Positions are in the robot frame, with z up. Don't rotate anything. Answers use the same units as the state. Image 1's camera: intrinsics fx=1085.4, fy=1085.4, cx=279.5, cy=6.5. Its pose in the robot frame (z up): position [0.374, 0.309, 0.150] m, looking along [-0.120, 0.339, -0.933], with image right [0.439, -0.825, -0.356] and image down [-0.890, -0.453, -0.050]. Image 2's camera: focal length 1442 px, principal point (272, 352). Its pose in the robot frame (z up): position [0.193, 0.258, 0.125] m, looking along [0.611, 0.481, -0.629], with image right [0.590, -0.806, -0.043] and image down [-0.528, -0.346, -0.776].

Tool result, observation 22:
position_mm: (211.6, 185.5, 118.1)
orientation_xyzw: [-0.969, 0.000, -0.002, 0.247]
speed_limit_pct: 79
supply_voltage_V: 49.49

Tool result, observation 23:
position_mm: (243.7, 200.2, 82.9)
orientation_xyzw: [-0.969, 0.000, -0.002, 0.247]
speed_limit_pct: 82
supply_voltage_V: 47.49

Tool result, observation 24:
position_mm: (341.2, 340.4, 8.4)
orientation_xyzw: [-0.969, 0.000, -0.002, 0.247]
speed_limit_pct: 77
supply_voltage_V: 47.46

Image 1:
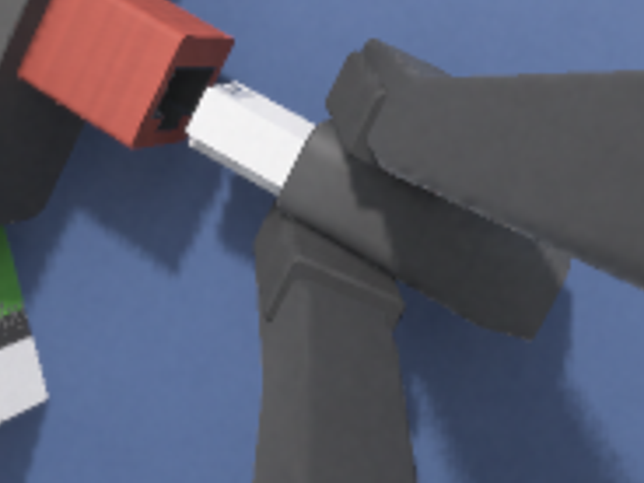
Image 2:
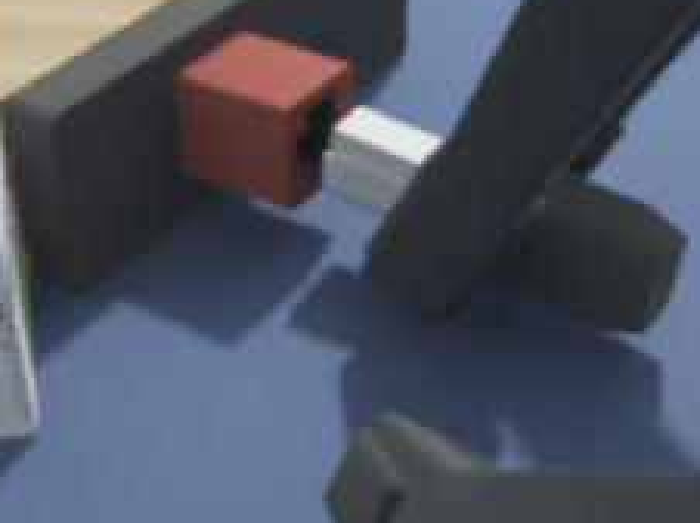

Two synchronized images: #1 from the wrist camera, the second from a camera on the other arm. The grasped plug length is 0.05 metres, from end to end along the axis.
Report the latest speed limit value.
77%
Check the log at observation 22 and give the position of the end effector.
(211.6, 185.5, 118.1)
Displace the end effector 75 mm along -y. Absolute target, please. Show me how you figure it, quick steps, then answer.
Now at (341.2, 340.4, 8.4)
Move by (0.0, -75.0, 0.0)
x: 341.2 + 0.0 = 341.2
y: 340.4 - 75.0 = 265.4
z: 8.4 + 0.0 = 8.4
=> (341.2, 265.4, 8.4)
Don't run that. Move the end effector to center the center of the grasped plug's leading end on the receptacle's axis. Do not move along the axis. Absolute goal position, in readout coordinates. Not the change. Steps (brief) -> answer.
Now at (341.2, 340.4, 8.4)
Move by (0.0, 0.0, 0.8)
x: 341.2 + 0.0 = 341.2
y: 340.4 + 0.0 = 340.4
z: 8.4 + 0.8 = 9.2
=> (341.2, 340.4, 9.2)
